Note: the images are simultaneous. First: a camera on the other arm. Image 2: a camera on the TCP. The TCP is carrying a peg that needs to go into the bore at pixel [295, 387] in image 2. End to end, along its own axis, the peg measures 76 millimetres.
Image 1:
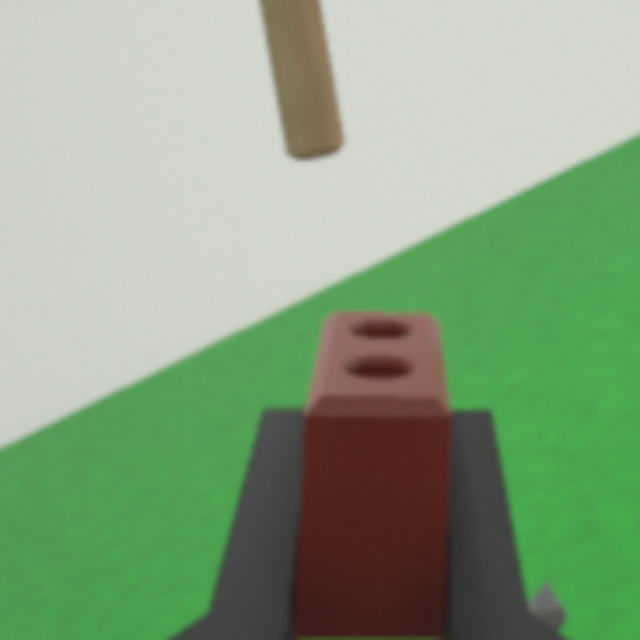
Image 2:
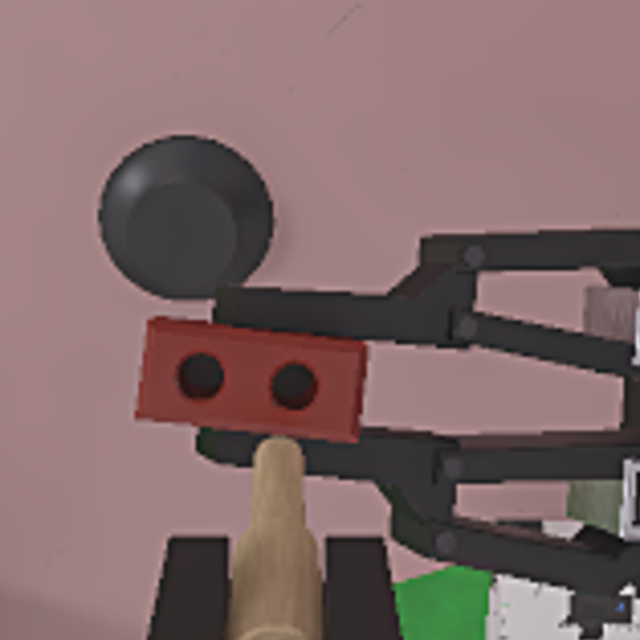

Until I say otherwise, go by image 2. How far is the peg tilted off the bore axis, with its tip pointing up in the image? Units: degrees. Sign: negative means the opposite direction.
11.8
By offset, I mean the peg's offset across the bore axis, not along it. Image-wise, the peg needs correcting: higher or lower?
Higher
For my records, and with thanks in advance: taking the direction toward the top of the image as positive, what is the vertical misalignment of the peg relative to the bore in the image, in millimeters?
-9.5 mm
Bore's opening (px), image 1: [379, 367]
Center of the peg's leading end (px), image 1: [317, 156]
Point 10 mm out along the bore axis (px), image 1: [382, 296]
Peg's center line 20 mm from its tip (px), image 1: [292, 15]
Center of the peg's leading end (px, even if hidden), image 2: [278, 457]
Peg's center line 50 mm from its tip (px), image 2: [276, 582]
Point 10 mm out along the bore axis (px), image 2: [296, 391]
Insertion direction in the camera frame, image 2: [-0.09, 0.14, 0.99]
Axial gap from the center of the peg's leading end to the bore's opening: 29.0 mm
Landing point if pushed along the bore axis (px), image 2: [275, 438]
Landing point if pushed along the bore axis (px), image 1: [309, 360]
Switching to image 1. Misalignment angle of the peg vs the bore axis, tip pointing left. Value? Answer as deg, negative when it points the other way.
-11.9
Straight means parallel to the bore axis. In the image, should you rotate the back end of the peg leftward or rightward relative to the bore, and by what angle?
Rightward, 11.9°
